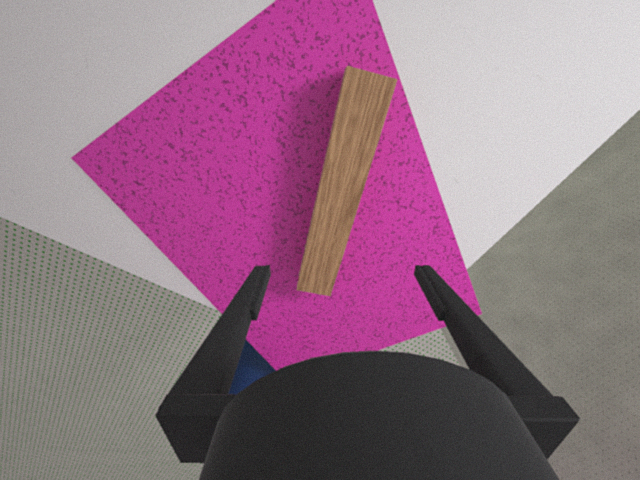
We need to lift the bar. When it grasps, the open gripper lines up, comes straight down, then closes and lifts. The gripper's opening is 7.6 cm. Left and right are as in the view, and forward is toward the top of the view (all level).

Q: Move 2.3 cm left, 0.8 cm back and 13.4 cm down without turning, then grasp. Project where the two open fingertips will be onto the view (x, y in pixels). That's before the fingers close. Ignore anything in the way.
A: (272, 200) and (347, 200)

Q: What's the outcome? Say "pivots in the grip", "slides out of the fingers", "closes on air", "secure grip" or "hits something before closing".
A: hits something before closing

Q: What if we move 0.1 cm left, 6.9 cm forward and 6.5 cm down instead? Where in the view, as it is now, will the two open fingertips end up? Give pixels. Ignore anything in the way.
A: (277, 119) and (398, 118)

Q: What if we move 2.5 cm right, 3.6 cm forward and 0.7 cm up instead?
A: (317, 211) and (491, 211)

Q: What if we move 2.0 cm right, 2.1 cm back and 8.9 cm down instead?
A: (313, 231) and (401, 231)

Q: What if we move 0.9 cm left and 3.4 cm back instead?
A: (261, 316) and (389, 316)
